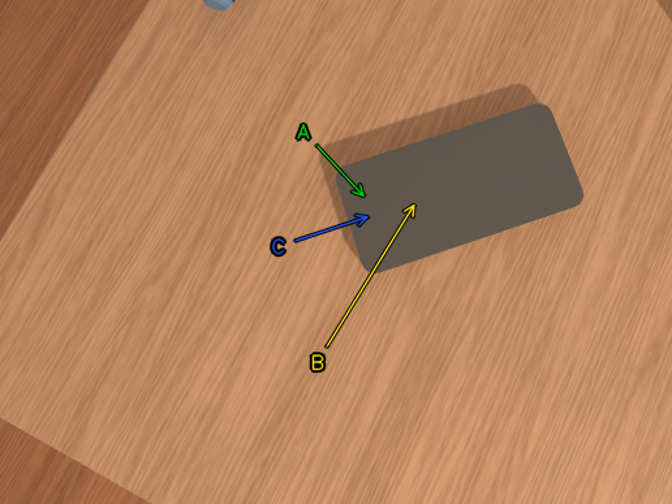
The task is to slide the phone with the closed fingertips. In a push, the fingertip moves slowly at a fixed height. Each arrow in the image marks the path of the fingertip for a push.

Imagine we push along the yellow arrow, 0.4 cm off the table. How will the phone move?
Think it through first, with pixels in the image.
The push goes from (326, 346) to (413, 205).
In the image, it goes mostly up.
The center of mass is at (458, 186).
The push's line passes left of the center of mass.
Pushing up, left of the center of mass, turns it clockwise.
Answer: It slides, and turns clockwise by about 10° (seen from above).
